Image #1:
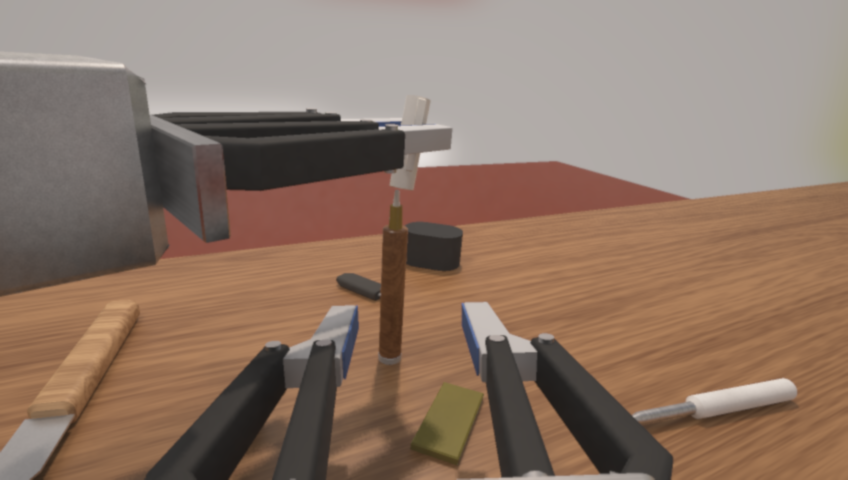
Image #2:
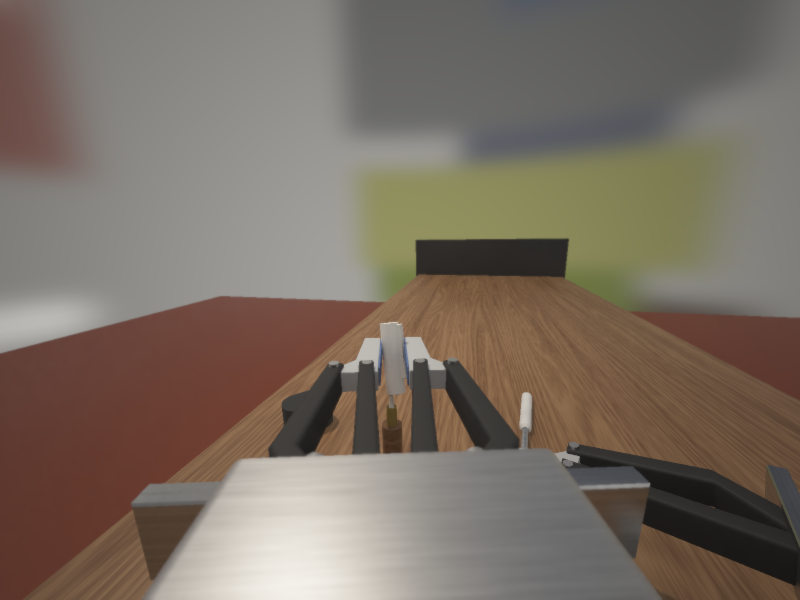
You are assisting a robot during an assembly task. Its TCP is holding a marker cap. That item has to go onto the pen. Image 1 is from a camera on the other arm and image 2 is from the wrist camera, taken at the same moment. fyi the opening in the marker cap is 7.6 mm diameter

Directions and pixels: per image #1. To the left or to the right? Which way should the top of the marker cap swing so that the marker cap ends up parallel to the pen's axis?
Left

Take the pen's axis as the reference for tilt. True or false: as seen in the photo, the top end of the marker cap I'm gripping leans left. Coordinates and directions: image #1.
False

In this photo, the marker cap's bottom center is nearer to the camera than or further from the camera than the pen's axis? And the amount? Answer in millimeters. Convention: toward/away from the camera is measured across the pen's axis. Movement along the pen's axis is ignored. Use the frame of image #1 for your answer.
Nearer, 2.0 mm

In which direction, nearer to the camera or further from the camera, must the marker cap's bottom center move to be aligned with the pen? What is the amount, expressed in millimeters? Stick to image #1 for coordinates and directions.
Further, 2.0 mm

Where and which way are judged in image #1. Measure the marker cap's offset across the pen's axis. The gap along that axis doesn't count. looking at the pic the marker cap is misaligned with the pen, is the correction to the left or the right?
to the left

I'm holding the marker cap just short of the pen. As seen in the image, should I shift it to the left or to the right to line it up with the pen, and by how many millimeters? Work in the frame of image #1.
To the left, 1.9 mm

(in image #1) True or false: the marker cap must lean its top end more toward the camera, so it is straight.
True

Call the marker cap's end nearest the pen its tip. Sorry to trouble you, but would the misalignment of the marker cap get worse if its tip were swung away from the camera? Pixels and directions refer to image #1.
No
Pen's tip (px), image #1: (397, 190)
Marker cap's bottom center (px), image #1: (401, 188)
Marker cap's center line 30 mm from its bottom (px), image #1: (414, 121)
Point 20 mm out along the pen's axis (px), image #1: (399, 145)
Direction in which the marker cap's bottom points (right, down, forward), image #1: [-0.19, 0.97, 0.13]
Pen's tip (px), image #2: (391, 395)
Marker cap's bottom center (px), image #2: (396, 392)
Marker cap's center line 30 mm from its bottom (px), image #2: (390, 340)
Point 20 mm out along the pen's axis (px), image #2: (390, 362)
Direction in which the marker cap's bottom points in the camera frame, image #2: [0.10, 0.99, -0.04]
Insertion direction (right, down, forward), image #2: [0.02, 0.98, 0.22]
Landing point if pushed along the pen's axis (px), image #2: (396, 394)
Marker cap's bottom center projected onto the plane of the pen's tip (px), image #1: (401, 191)
